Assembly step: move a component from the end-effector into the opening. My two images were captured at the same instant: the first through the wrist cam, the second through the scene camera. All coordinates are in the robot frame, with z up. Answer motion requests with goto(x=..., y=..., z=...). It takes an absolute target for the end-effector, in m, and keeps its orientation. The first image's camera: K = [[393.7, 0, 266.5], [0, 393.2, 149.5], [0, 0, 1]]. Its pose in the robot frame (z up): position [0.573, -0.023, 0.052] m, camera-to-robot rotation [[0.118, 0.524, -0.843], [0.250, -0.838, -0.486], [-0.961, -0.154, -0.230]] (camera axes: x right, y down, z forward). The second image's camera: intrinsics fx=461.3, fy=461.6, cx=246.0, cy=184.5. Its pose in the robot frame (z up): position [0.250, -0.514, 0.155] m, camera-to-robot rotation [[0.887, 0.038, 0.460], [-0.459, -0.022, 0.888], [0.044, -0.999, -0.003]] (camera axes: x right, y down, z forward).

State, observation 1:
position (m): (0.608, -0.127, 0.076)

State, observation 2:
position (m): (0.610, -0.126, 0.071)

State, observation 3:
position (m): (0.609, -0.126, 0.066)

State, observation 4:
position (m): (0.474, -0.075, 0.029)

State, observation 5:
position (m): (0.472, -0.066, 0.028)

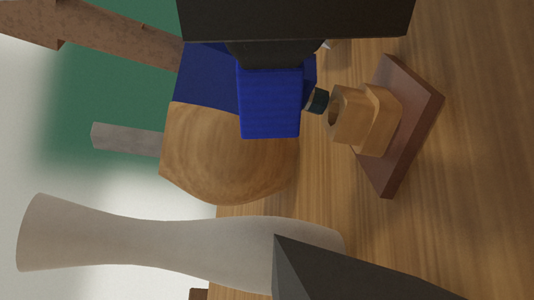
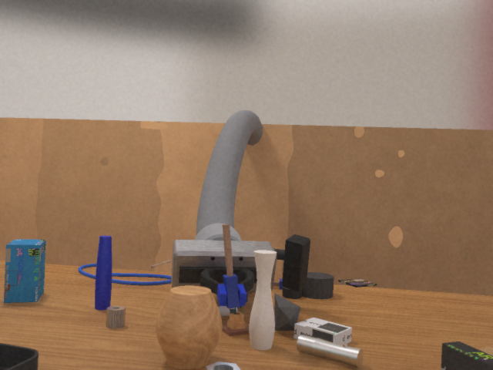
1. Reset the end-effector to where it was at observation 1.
goto(x=0.608, y=-0.127, z=0.076)
